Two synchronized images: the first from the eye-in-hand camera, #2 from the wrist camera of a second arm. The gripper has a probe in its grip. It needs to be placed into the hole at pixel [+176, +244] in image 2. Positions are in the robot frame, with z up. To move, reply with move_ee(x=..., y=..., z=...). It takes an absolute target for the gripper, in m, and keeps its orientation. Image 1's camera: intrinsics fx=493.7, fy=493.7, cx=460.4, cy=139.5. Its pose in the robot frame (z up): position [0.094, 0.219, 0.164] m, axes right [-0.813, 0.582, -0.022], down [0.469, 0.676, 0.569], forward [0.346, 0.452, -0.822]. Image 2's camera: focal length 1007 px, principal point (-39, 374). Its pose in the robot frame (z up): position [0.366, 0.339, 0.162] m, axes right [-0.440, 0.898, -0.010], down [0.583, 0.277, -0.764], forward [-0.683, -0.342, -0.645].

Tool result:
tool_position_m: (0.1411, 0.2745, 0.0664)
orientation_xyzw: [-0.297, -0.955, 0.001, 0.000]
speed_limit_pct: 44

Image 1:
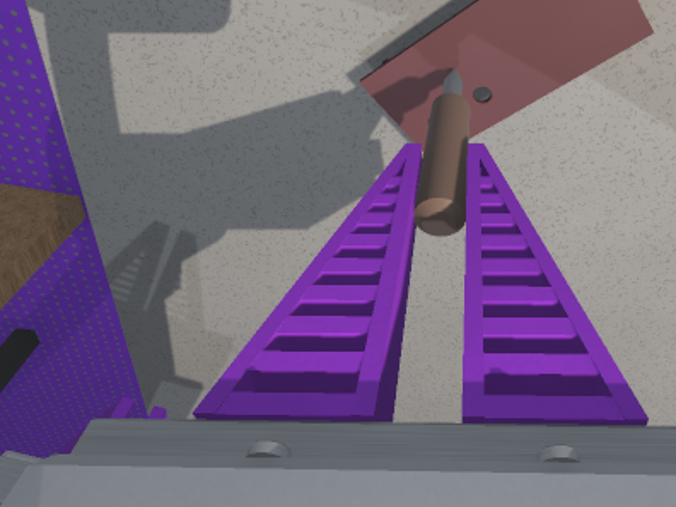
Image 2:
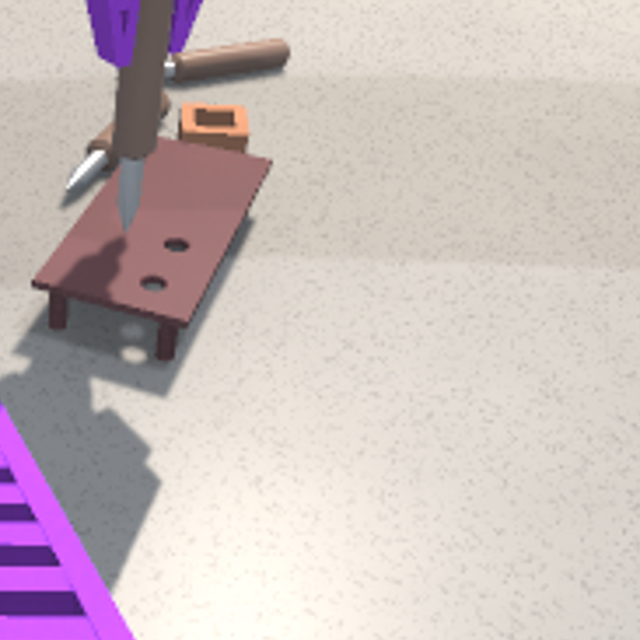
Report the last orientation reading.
[-0.297, -0.955, 0.001, 0.000]
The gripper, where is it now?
(0.1411, 0.2745, 0.0664)
